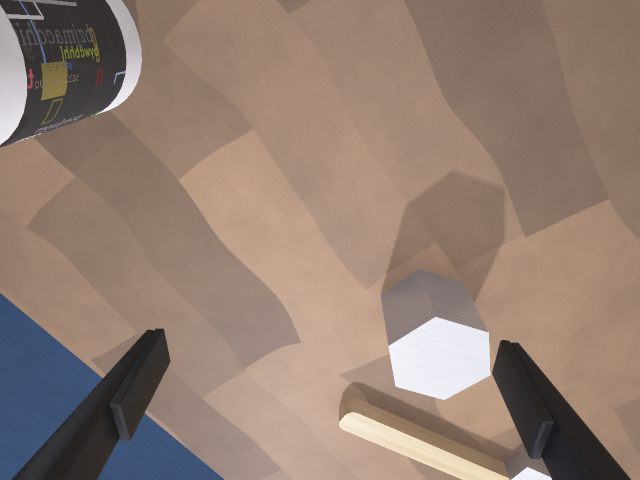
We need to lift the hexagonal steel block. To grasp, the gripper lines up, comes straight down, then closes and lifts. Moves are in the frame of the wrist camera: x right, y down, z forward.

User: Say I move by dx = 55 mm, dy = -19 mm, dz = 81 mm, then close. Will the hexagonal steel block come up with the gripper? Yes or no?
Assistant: No

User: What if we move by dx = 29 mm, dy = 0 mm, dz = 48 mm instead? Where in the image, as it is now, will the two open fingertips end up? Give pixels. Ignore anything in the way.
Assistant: (283, 314) and (517, 322)

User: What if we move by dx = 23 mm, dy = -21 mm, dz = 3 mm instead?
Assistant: (248, 270) and (569, 280)
